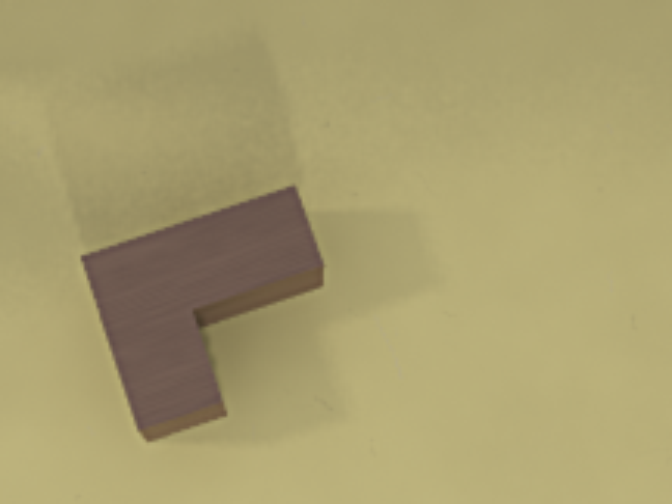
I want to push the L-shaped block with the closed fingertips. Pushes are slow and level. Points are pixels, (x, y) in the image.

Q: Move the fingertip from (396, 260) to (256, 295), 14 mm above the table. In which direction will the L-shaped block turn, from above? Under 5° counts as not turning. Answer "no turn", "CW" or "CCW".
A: no turn
